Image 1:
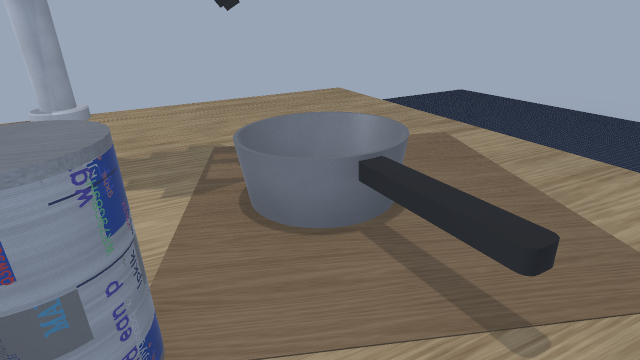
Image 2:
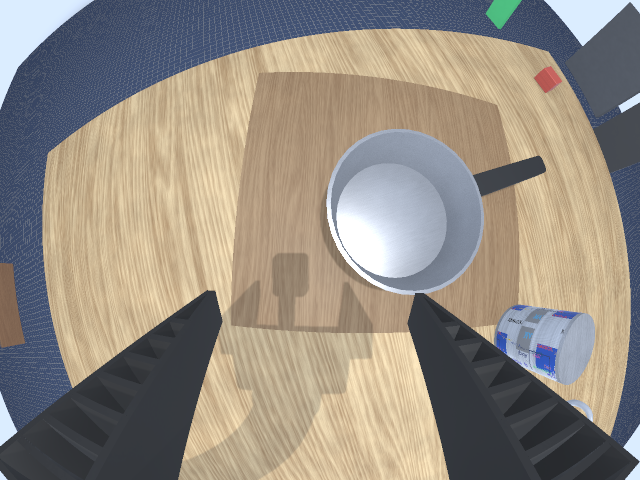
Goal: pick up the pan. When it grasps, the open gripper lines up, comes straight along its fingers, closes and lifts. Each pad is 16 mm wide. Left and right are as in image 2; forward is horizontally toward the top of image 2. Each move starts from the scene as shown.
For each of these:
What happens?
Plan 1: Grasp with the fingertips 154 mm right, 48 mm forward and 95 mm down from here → The fingers miss it, and close on air.
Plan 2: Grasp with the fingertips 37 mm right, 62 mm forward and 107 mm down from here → It swings in the fingers, since they grip too far from its center of mass.
